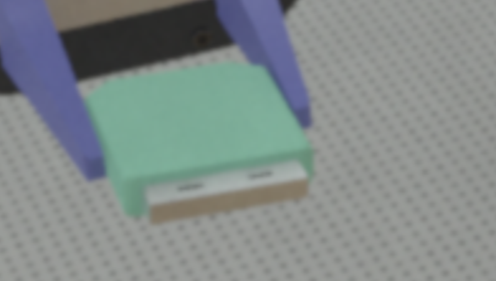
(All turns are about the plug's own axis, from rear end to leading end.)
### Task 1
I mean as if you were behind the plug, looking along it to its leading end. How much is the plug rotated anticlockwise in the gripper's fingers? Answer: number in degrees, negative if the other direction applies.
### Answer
+6
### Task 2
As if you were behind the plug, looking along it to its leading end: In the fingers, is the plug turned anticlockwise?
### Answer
yes
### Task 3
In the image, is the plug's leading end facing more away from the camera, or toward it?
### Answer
toward
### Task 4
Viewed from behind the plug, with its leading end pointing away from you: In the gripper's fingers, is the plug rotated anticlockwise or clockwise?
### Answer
anticlockwise
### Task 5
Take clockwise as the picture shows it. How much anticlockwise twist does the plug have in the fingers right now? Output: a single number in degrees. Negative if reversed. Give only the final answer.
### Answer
-6
